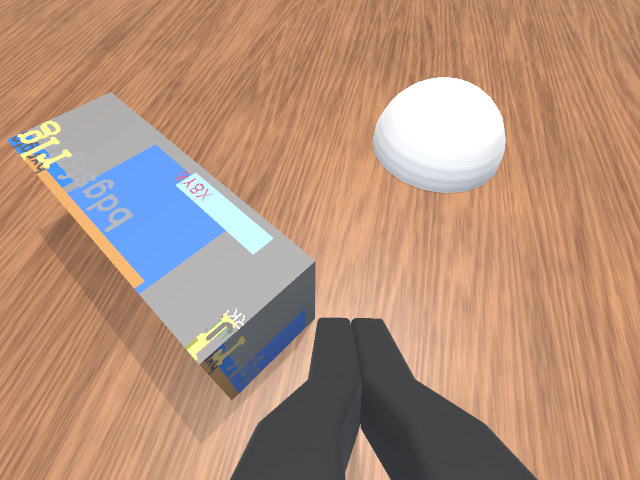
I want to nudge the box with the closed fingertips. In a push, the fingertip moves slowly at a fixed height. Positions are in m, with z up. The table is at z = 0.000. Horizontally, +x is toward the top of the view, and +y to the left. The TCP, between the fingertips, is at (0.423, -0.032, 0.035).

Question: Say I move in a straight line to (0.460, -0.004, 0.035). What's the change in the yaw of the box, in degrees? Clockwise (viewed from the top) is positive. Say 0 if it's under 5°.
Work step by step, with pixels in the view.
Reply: The push goes from (349, 340) to (265, 236).
In the view, it goes mostly up.
The center of mass is at (165, 231). Projected to the push's height, it's at (154, 211).
The push's line passes right of the center of mass.
Pushing up, right of the center of mass, turns it counterclockwise.
Answer: -11
